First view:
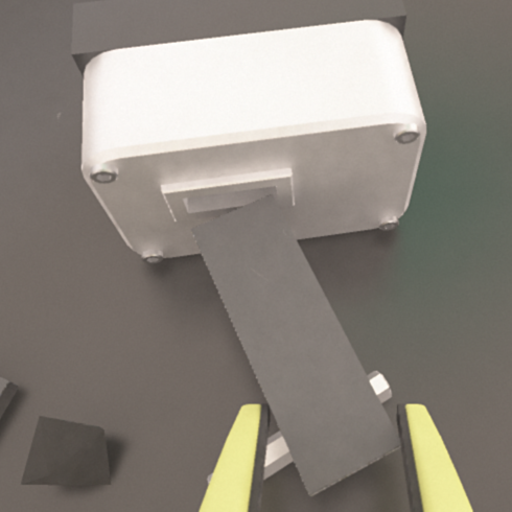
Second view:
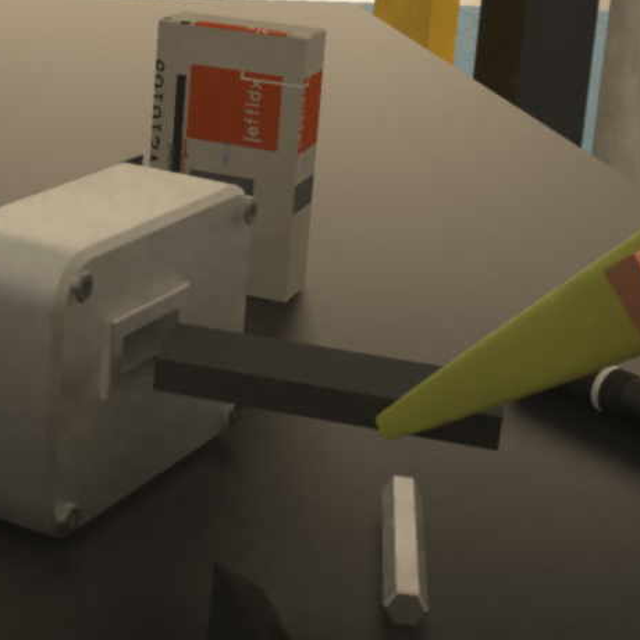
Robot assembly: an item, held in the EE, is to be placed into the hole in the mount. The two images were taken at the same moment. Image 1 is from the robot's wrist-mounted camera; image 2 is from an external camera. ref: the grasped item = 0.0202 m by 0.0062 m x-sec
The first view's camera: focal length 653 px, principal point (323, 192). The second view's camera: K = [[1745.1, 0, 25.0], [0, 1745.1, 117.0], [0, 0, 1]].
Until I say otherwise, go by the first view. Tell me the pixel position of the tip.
(233, 216)
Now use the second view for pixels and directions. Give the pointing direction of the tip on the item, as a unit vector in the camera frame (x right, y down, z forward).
[-0.96, -0.13, 0.25]
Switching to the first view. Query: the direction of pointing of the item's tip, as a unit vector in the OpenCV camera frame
[-0.45, -0.80, 0.40]
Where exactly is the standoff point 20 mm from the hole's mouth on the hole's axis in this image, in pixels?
(239, 280)
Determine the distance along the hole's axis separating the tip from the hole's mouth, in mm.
3.2 mm
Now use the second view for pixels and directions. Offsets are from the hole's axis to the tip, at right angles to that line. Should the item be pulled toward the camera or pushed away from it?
pulled
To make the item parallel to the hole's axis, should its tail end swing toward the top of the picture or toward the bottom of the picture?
Down
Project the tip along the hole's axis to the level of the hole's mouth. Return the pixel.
(149, 351)
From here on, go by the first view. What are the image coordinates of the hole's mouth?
(231, 199)
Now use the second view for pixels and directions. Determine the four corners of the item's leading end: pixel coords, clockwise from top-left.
(177, 322), (174, 352), (152, 390), (155, 357)
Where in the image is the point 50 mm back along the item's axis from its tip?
(437, 401)
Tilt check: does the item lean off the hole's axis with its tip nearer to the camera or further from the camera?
Nearer
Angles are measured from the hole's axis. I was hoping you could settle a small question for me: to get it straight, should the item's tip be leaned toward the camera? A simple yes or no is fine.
No
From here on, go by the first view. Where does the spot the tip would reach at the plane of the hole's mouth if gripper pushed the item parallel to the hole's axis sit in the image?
(232, 204)
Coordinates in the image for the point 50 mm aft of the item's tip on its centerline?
(330, 417)
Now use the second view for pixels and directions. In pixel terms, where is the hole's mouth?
(151, 340)
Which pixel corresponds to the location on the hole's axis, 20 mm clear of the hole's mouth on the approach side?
(246, 365)
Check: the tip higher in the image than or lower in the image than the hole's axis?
Lower
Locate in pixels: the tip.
(165, 355)
